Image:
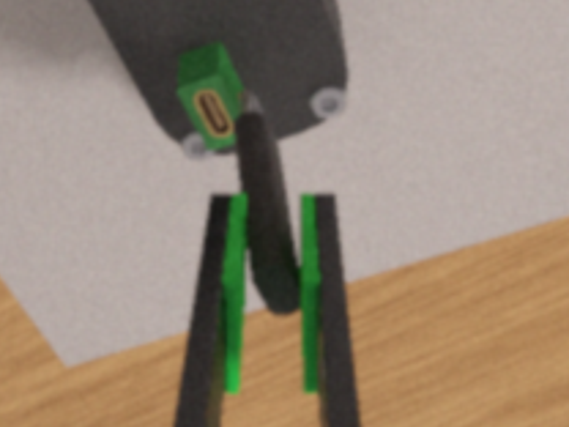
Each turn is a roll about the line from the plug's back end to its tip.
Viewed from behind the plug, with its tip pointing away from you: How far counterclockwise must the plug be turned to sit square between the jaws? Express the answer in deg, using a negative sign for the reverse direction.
-20
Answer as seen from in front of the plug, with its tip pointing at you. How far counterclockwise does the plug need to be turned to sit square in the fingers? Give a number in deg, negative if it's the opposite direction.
20
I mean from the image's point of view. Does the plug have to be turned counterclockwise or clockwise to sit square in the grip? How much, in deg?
clockwise, 20°
